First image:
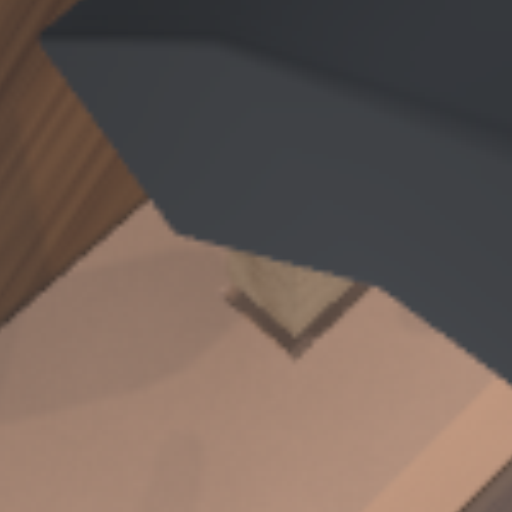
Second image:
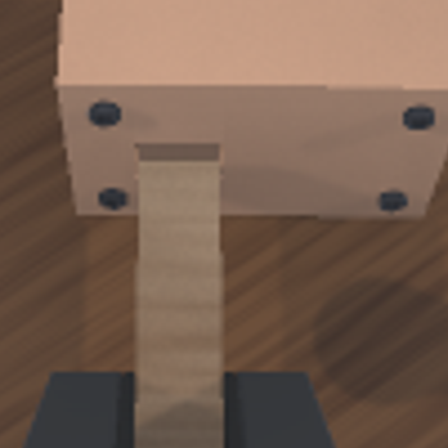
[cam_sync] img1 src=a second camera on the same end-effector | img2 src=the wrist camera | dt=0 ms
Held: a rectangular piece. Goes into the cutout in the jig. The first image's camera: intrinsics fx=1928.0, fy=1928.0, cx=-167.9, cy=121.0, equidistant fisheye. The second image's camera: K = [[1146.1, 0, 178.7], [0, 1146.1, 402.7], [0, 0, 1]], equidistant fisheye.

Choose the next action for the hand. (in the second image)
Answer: It's lined up and straight, so push it straight in.
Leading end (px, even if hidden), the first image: [305, 270]
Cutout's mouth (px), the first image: [304, 280]
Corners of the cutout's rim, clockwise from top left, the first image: [222, 292], [314, 208], [386, 268], [294, 355]
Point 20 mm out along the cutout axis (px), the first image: [308, 154]
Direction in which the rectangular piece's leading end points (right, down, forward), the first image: [0.20, 0.53, 0.83]
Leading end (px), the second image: [179, 172]
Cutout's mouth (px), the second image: [179, 160]
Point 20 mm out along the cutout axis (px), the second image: [179, 296]
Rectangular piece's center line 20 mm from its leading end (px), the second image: [179, 309]
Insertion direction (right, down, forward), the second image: [0.00, -0.94, 0.35]
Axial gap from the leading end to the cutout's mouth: 2 mm
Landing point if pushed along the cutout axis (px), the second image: [179, 160]
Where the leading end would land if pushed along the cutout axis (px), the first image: [305, 281]
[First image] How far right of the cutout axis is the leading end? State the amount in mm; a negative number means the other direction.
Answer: 0
